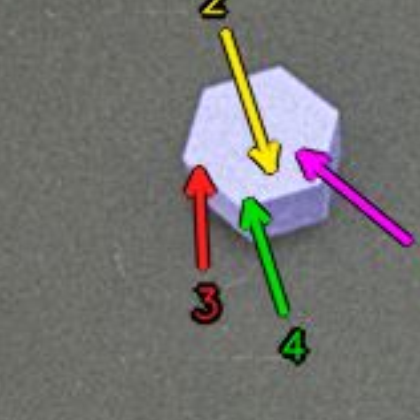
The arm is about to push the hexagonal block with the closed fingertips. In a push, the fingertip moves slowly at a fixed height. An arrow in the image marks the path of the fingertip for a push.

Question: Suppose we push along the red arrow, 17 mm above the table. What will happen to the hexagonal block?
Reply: It slides, and turns clockwise by about 15° (seen from above).
